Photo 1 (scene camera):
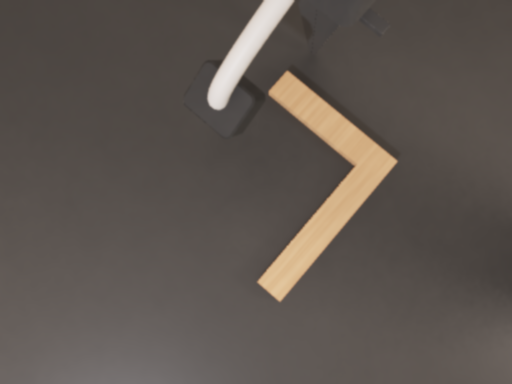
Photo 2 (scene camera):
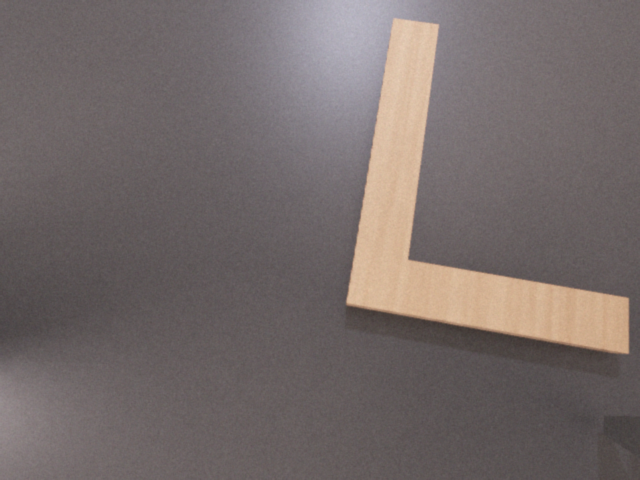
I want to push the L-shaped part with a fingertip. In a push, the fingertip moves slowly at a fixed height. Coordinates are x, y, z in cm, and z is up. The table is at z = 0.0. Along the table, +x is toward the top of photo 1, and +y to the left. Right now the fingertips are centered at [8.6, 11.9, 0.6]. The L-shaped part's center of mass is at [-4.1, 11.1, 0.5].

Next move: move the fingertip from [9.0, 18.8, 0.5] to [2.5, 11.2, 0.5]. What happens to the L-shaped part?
It slides, and turns clockwise by about 10° (seen from above).
